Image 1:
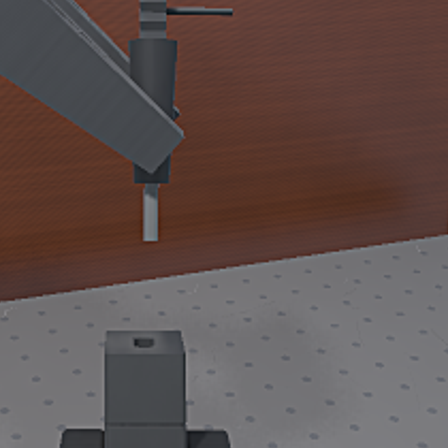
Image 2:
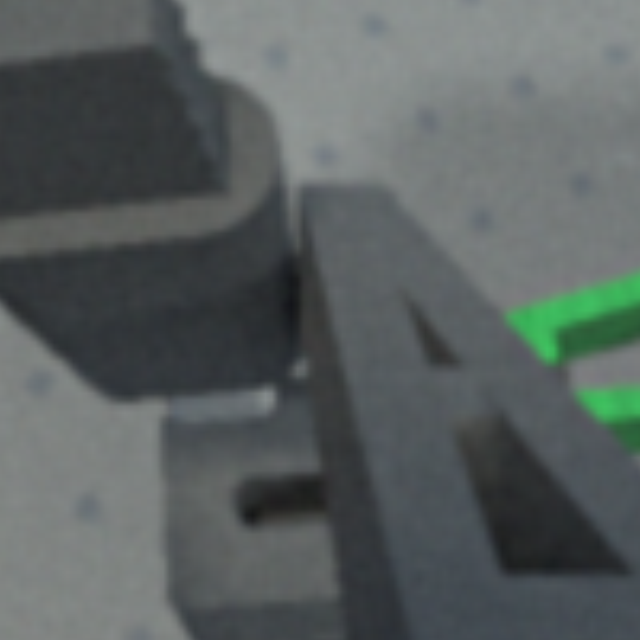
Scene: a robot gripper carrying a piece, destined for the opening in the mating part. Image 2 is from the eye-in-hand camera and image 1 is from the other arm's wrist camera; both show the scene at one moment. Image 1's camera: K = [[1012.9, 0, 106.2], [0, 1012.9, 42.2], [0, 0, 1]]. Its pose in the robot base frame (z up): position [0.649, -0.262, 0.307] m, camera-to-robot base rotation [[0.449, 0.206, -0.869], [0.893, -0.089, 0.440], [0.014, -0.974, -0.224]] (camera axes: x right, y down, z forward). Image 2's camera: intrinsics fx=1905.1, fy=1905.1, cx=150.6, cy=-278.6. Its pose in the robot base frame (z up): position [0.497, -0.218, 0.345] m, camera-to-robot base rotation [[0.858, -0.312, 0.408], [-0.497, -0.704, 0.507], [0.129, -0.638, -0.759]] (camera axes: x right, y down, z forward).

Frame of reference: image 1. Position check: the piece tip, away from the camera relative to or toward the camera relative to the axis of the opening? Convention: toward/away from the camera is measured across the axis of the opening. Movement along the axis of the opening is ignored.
away
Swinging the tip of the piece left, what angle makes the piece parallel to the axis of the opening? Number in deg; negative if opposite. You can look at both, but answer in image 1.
-1.1
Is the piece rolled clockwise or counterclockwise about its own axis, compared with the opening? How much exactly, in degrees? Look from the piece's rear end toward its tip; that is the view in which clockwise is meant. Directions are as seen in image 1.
clockwise, 1.2°
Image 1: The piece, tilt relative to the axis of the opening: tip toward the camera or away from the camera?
toward
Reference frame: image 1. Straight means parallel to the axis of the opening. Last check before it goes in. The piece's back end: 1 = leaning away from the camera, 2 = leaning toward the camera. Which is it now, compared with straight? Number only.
1
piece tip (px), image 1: (150, 240)
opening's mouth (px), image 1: (144, 341)
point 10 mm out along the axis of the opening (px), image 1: (143, 270)
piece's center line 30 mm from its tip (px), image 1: (152, 34)
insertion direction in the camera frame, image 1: [0.01, 1.00, -0.06]
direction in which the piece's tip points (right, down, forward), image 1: [-0.02, 0.99, -0.13]
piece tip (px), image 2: (223, 401)
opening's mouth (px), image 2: (286, 498)
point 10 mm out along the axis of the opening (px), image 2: (268, 444)
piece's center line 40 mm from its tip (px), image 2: (12, 28)
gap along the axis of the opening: 14.1 mm
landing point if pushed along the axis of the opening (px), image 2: (253, 480)
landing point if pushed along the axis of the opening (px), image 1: (151, 338)
